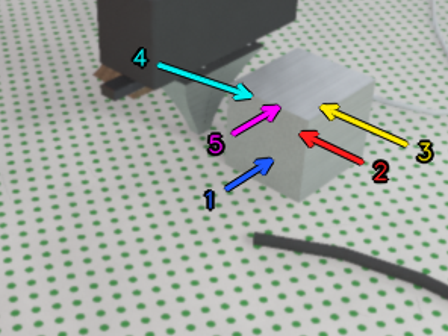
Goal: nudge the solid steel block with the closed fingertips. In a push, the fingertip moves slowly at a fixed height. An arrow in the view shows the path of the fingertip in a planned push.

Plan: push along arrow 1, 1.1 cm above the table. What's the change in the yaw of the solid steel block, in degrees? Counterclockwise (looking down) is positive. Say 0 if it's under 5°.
0
